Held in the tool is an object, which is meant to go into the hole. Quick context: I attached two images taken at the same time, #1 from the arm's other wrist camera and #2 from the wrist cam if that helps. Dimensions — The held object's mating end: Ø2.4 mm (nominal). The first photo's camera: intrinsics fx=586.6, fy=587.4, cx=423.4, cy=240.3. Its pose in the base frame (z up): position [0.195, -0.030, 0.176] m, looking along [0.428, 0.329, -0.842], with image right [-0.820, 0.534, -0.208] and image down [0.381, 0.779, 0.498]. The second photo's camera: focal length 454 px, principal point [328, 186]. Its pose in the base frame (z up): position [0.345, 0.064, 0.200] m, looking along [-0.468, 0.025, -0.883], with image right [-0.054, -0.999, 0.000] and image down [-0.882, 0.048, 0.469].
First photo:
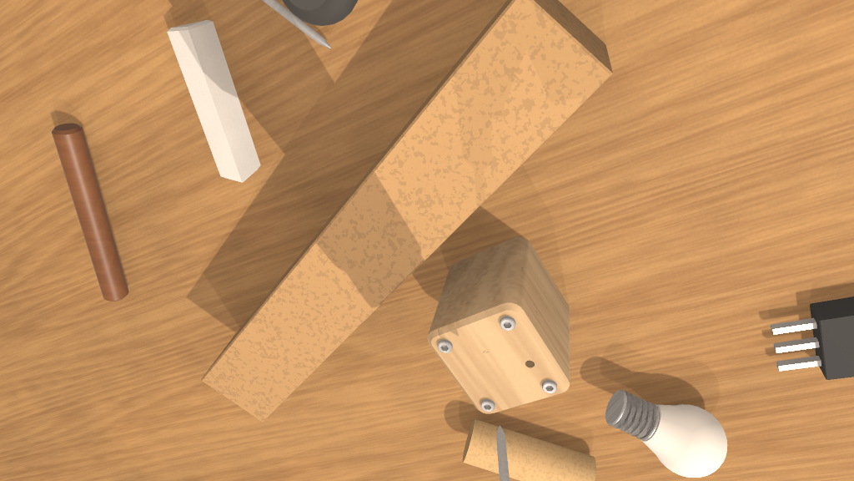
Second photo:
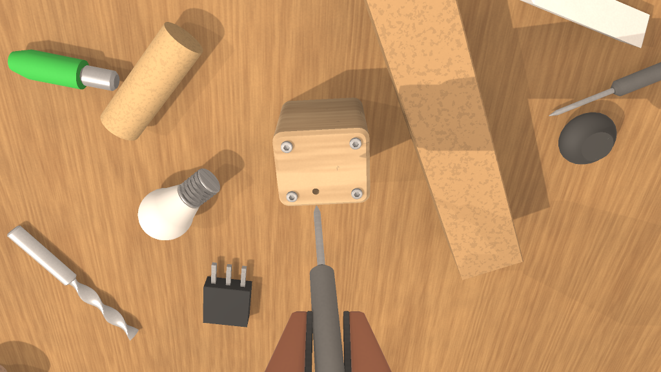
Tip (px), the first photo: [499, 426]
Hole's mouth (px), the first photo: [529, 364]
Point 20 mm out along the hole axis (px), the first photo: [525, 413]
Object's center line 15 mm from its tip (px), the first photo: [503, 465]
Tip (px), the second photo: [316, 205]
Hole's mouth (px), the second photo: [315, 191]
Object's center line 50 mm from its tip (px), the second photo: [326, 332]
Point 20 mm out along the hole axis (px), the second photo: [314, 217]
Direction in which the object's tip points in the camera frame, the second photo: [-0.07, -0.64, 0.77]
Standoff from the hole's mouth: 23.2 mm
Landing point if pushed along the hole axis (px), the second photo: [317, 175]
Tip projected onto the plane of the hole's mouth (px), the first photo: [507, 367]
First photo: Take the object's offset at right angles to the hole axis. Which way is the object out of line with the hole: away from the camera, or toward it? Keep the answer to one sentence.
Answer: It is out of line away from the camera.
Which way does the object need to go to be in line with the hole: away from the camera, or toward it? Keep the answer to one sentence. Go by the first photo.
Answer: It needs to go toward the camera.
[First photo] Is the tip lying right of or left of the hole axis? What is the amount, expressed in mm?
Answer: Left, 6.6 mm
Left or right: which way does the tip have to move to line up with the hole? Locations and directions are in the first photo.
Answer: Right
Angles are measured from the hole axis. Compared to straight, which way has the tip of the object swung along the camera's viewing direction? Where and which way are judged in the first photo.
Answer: Away from the camera
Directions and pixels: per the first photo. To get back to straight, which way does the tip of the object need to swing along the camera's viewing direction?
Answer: Toward the camera
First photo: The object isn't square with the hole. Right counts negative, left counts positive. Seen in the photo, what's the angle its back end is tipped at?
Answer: -8°
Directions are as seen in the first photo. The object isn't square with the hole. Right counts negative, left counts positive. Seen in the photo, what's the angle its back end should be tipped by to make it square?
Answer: 8°
